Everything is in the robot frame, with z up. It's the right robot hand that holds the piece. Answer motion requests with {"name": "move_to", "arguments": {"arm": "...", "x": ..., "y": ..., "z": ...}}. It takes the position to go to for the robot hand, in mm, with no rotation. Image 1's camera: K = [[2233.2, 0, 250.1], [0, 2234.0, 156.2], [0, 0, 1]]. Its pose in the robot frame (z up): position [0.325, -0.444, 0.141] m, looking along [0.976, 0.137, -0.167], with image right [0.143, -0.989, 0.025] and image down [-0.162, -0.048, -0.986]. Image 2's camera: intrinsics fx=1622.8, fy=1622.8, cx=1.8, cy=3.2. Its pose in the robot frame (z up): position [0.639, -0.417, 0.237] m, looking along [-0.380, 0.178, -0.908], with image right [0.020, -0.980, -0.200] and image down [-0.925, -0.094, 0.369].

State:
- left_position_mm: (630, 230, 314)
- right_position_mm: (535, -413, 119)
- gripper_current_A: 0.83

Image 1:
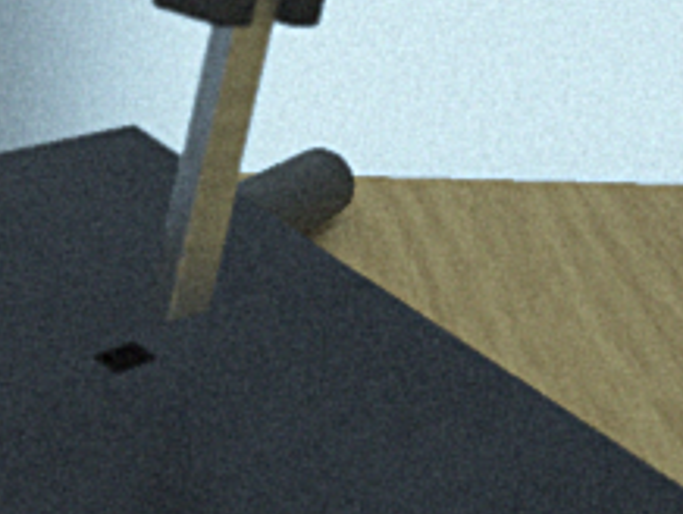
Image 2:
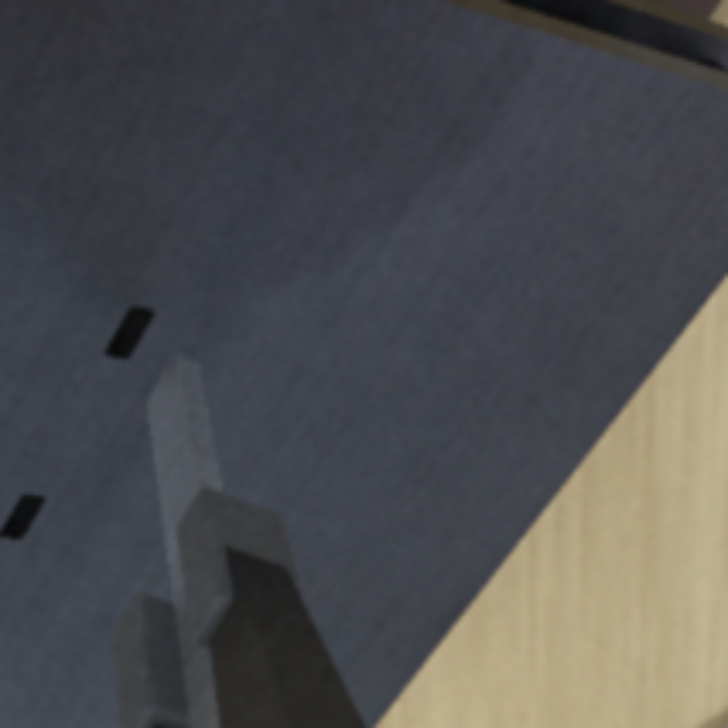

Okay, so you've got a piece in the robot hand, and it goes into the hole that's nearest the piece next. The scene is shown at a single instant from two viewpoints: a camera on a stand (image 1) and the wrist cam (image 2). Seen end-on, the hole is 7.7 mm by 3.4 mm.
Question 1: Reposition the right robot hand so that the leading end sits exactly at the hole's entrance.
{"name": "move_to", "arguments": {"arm": "right", "x": 537, "y": -407, "z": 113}}
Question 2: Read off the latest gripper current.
0.83 A
